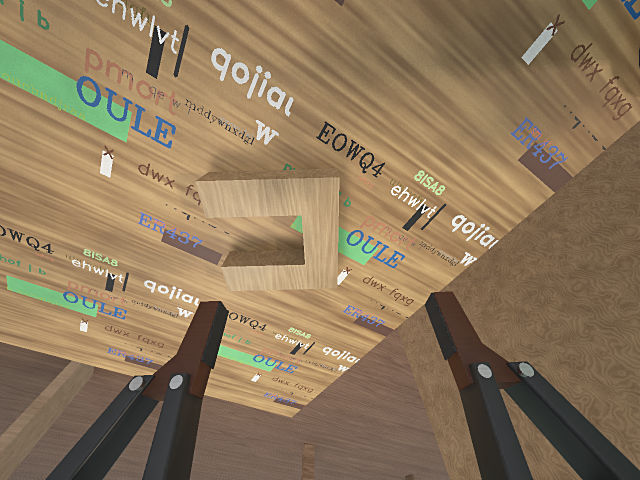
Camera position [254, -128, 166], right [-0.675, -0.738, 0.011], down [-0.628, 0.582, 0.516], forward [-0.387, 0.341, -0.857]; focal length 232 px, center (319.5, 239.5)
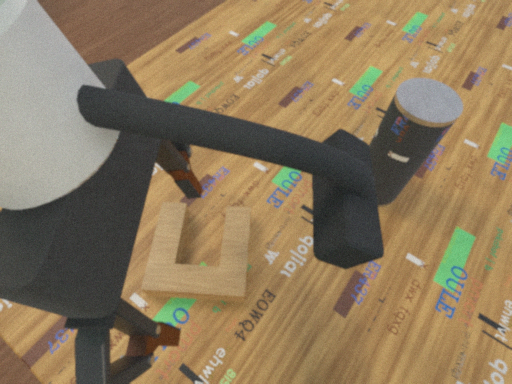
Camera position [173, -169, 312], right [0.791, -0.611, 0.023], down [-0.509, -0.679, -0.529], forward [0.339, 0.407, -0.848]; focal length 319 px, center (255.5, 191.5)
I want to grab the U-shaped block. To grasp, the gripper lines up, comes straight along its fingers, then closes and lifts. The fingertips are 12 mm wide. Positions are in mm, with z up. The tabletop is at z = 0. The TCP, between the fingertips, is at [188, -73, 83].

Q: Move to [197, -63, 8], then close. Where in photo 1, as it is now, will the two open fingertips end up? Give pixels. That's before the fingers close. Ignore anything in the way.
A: [240, 232] and [370, 227]

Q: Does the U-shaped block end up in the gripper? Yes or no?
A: Yes
